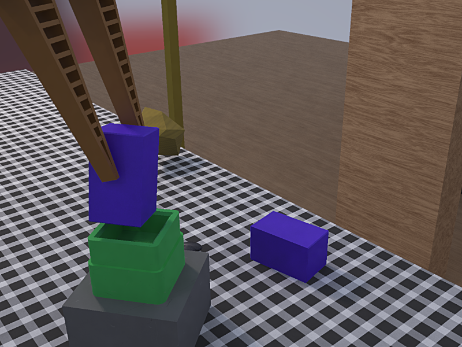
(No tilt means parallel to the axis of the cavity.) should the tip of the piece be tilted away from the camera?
yes
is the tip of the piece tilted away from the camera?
no
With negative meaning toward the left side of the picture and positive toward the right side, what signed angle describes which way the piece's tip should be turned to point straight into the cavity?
+7°
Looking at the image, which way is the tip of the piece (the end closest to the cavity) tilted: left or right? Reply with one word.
left
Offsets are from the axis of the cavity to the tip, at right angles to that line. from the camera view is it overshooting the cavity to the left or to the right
to the left
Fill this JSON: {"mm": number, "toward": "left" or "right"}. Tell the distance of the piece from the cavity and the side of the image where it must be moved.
{"mm": 6.8, "toward": "right"}
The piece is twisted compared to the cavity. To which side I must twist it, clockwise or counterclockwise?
Clockwise
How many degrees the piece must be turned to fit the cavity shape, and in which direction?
4° clockwise
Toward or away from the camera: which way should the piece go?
Toward the camera
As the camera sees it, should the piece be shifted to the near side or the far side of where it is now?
the near side
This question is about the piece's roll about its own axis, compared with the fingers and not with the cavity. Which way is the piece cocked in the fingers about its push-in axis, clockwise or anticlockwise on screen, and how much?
anticlockwise, 10°
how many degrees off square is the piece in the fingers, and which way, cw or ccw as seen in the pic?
10° ccw
